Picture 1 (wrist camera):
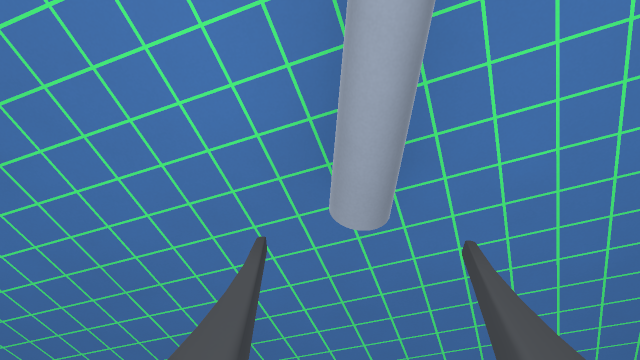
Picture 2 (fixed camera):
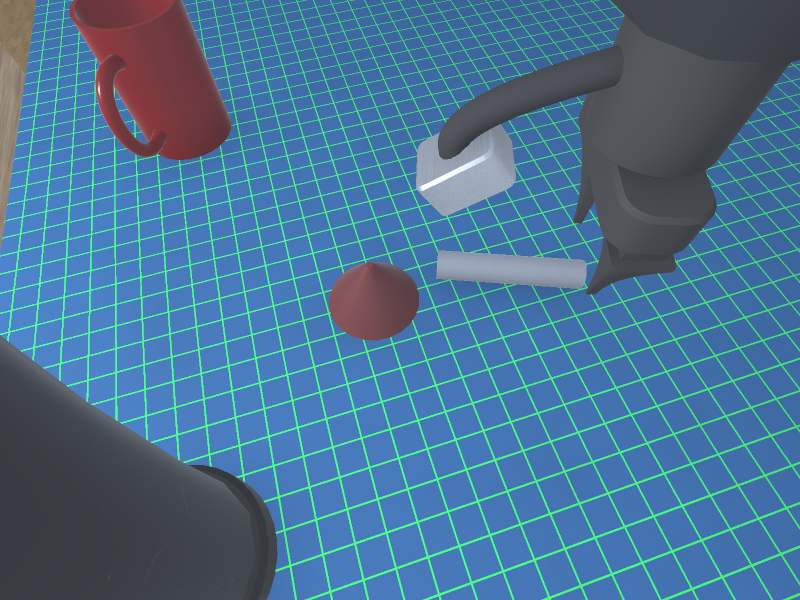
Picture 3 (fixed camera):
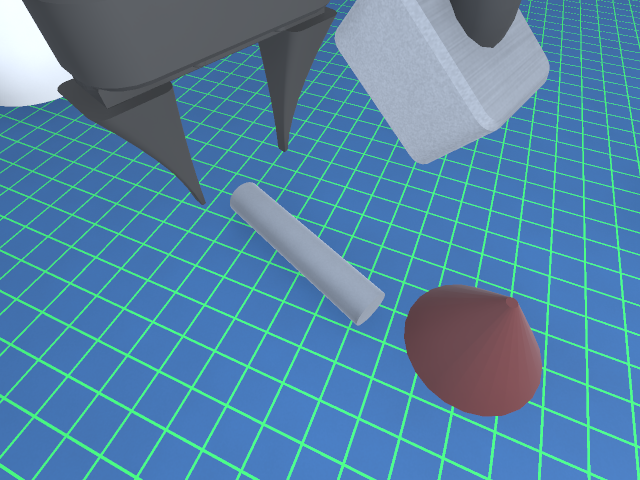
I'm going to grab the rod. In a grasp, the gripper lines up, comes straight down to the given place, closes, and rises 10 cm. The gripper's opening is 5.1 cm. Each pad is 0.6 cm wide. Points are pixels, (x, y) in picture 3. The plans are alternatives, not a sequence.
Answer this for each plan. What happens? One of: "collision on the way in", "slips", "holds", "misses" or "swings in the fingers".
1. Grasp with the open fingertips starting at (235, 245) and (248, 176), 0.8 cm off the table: slips
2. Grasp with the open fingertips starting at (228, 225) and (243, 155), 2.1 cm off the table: misses
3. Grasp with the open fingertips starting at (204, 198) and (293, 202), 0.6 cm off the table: slips
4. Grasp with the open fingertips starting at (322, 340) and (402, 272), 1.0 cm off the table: holds
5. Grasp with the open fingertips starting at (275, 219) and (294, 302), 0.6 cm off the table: collision on the way in
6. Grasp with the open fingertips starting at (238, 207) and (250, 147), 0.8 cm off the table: collision on the way in
